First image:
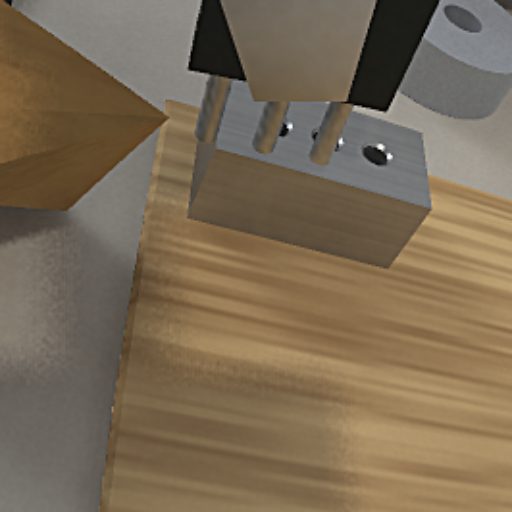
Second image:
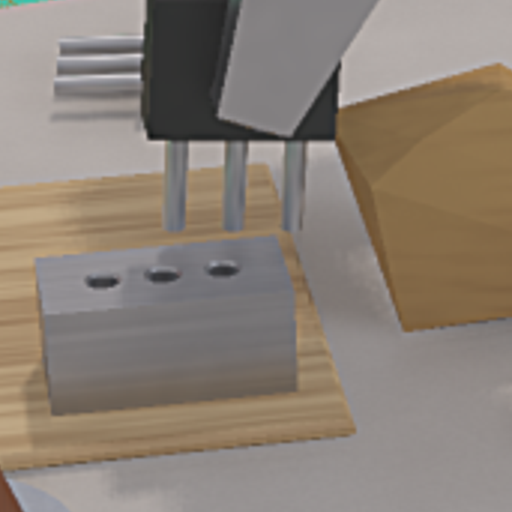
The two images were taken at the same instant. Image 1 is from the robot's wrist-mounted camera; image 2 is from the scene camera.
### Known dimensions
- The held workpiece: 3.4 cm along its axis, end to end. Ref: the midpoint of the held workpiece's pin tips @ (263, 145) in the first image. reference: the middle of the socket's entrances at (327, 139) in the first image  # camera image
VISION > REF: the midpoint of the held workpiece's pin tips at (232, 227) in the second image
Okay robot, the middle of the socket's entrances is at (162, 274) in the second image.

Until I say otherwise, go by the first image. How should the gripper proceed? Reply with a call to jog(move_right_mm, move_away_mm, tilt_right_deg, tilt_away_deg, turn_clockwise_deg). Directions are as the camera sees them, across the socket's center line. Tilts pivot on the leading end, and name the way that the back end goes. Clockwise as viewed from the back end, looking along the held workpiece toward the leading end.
jog(7.6, 10.5, 5, 4, 0)
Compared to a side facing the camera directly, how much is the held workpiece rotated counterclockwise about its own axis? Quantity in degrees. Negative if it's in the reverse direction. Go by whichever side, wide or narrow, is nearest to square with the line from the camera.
10
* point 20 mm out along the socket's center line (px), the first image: (384, 37)
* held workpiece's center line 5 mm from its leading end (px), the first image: (272, 120)
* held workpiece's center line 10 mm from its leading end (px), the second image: (236, 158)
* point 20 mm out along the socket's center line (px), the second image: (154, 136)
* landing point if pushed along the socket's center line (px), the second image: (232, 241)
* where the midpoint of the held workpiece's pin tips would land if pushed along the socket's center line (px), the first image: (258, 156)
